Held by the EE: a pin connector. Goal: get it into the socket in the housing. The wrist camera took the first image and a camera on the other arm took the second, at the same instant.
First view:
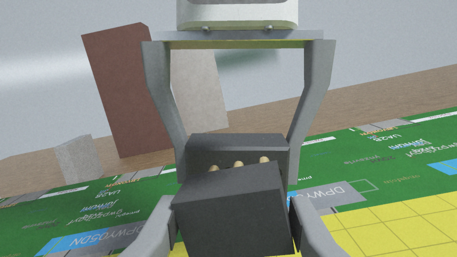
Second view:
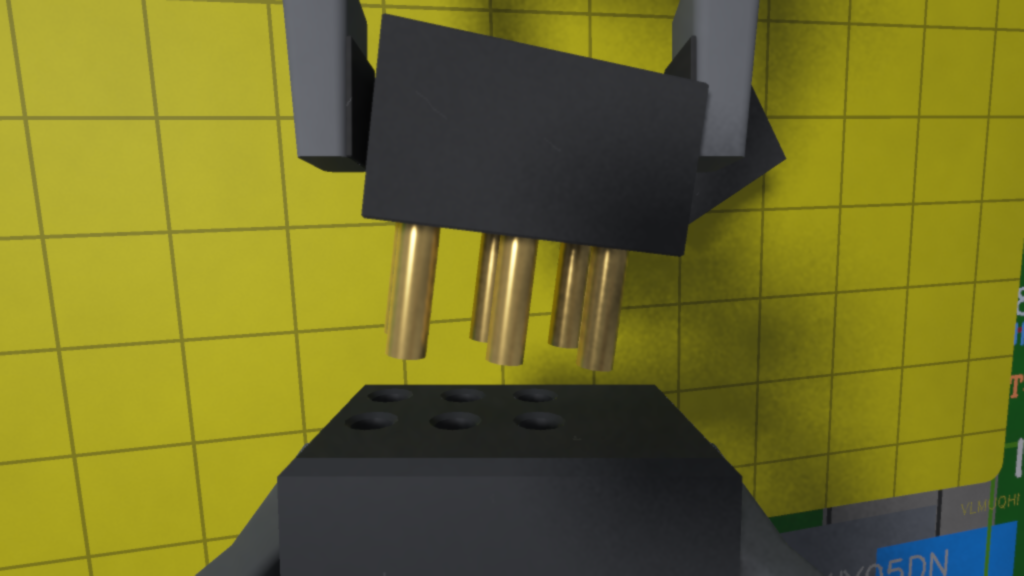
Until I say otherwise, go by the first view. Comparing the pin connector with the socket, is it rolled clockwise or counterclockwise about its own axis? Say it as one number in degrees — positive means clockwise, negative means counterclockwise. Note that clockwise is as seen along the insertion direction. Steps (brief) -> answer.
Across its leading end, its midline runs from [214, 181] to [270, 172]
Matched to the socket, that would run from [213, 175] to [270, 178]
So it's rolled about 14° counterclockwise
=> -14
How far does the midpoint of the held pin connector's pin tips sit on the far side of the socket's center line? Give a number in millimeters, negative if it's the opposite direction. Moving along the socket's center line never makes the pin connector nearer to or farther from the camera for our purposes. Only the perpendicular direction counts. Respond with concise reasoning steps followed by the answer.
The first view: leading end at [241, 176], socket at [251, 183]
The second view: leading end at [494, 349], socket at [459, 406]
Let g be the gap along the axis, d the offset away from the first view's camera, and s the offset to the right in the first view
s ≈ -4.6 mm
In the first view it looks -3.6 mm out along the axis: 0.5 g + 0.87 d + 0.03 s = -3.6
In the second view it looks 7.4 mm out along the axis: 0.95 g + 0.31 d = 7.4
Solving: g = 11.2 mm, d = -10.4 mm
=> -10.4
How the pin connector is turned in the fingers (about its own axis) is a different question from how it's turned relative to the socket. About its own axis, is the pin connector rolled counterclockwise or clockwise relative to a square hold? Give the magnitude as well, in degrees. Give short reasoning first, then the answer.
Across its leading end, its midline runs from [214, 181] to [270, 172]
Square in the fingers, that would run from [213, 175] to [270, 178]
So it's rolled about 14° counterclockwise
=> counterclockwise, 14°
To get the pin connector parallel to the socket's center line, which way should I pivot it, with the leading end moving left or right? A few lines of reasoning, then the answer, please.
Leading end at [241, 176]
30 mm back along its center line: [233, 217]
If it were straight, that would be at [244, 218]
The difference has a component of 10.3 px left
At about 2.82 px/mm, that's 10.3 / 2.82 = 3.7 mm
Its back end leans asin(3.7 / 30) = 7° that way, so its leading end points right
=> left
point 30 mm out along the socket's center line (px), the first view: [256, 221]
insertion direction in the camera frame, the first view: [0.03, -0.26, 0.96]
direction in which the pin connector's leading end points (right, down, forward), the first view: [0.15, -0.26, 0.95]
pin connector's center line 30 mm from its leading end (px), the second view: [521, 123]
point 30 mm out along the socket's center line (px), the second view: [457, 211]
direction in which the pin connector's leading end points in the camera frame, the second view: [-0.12, 0.99, 0.07]
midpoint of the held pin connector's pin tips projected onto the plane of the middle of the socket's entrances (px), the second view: [494, 430]
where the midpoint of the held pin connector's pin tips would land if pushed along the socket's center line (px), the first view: [241, 166]
